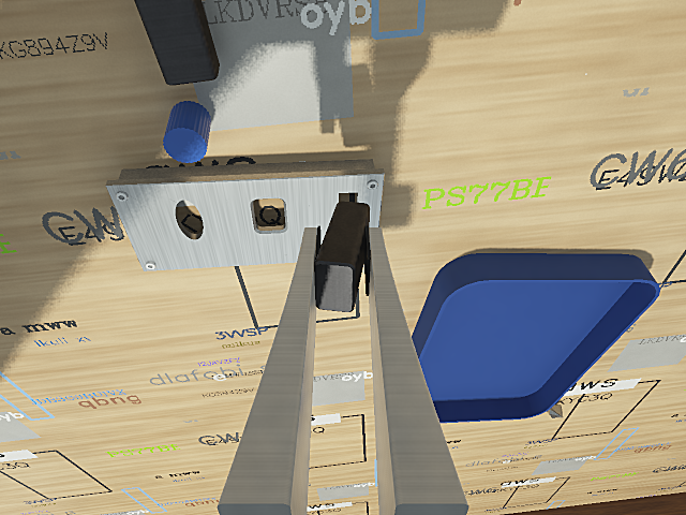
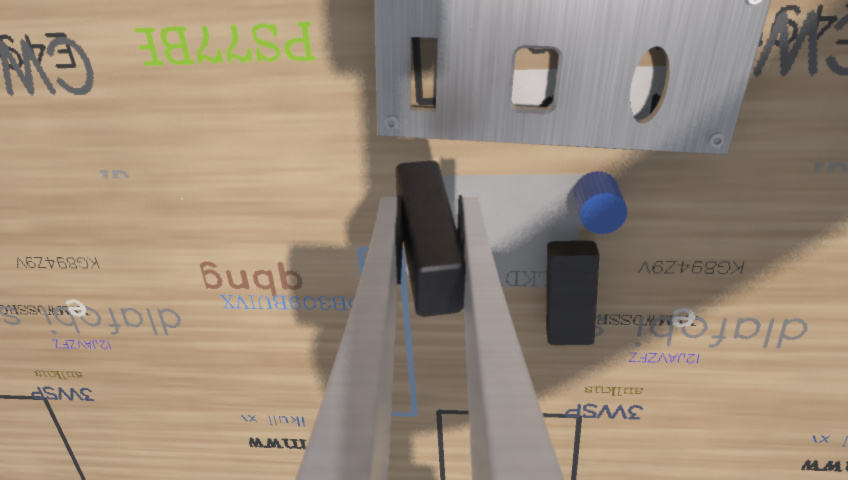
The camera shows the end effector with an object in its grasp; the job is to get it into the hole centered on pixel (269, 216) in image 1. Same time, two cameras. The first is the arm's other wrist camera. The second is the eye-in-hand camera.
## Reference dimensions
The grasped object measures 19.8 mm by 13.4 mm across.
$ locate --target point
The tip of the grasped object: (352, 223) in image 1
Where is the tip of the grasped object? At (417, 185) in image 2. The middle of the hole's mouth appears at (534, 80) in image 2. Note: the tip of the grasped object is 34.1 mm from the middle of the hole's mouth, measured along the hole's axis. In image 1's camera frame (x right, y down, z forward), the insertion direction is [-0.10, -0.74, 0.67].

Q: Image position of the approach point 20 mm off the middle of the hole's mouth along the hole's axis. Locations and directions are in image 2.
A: (538, 97)
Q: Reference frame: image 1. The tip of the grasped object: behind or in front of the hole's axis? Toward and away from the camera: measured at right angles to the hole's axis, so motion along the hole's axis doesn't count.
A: In front
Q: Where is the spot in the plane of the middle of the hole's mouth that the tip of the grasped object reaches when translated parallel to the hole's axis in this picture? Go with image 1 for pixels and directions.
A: (344, 170)
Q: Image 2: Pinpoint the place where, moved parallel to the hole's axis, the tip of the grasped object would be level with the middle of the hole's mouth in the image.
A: (428, 146)
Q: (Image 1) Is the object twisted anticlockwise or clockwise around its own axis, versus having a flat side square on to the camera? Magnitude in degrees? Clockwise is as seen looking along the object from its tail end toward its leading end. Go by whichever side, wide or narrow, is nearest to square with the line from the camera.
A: Anticlockwise, 13°
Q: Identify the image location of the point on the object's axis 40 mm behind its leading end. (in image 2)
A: (438, 280)
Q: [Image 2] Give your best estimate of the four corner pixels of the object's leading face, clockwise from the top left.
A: (397, 163), (436, 160), (435, 205), (399, 208)
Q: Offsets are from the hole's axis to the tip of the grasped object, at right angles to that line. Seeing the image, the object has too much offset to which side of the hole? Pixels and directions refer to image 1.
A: The right
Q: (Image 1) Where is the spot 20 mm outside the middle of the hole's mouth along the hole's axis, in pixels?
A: (269, 246)
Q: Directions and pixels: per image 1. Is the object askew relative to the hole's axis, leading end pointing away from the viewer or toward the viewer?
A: Away
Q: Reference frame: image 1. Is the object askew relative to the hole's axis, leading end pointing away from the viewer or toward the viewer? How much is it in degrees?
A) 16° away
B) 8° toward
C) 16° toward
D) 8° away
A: A
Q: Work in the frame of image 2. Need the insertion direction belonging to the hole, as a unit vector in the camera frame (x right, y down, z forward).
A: [0.10, -0.49, 0.87]
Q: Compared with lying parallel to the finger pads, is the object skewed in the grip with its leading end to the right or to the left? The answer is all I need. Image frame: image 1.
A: Right
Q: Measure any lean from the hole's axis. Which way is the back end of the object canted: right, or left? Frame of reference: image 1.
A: It's canted left.
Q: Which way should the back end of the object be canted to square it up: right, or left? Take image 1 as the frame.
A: It should be canted right.
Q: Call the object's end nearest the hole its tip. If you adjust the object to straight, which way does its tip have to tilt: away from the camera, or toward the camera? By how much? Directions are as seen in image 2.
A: Away from the camera, 15 degrees
